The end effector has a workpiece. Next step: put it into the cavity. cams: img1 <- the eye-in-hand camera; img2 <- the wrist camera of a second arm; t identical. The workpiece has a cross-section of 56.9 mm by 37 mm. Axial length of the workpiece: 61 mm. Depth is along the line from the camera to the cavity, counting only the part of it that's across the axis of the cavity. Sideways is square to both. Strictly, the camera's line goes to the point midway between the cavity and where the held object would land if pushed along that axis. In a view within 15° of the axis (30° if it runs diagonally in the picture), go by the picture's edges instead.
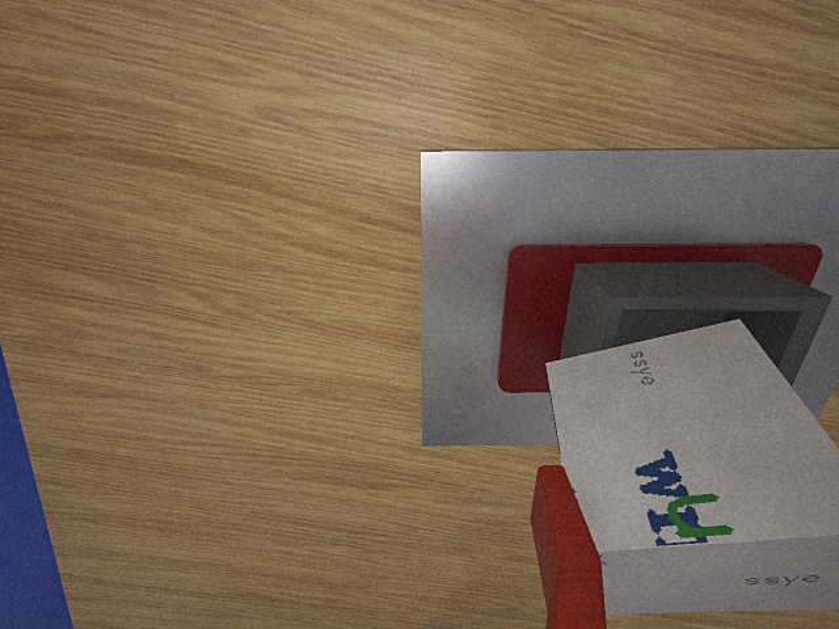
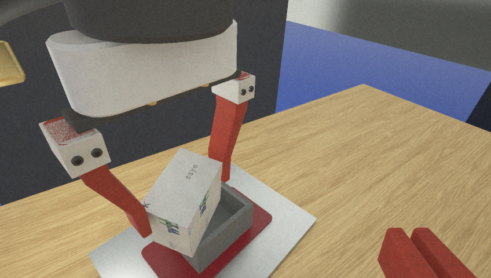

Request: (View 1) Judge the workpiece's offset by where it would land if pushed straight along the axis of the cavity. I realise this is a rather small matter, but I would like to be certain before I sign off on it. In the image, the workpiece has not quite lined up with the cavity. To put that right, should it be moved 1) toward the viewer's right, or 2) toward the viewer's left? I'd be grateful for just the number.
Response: 1
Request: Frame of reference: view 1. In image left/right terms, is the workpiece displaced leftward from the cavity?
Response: Yes
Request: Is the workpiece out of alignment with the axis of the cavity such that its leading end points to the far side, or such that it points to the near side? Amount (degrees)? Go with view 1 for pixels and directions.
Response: Near side, 3 degrees
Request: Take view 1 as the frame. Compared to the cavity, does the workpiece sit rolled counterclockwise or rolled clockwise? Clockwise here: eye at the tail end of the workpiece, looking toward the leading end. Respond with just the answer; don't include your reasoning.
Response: Counterclockwise
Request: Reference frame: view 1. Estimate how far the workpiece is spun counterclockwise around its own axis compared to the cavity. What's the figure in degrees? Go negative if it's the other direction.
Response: 24
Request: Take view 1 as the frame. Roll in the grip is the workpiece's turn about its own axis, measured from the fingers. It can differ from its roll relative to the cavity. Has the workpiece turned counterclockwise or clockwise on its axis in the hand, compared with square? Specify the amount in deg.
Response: Counterclockwise, 25 degrees
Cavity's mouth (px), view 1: (699, 365)
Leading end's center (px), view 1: (643, 381)
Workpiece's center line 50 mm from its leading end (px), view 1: (703, 529)
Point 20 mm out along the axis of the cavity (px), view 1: (737, 400)
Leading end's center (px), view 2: (188, 218)
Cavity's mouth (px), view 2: (209, 209)
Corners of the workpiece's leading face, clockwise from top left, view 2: (185, 186), (220, 199), (192, 257), (152, 240)
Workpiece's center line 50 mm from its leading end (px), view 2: (184, 191)
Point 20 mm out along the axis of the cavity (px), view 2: (208, 195)
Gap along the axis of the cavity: 8 mm
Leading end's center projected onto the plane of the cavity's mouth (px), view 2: (189, 224)
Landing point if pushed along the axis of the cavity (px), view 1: (632, 367)
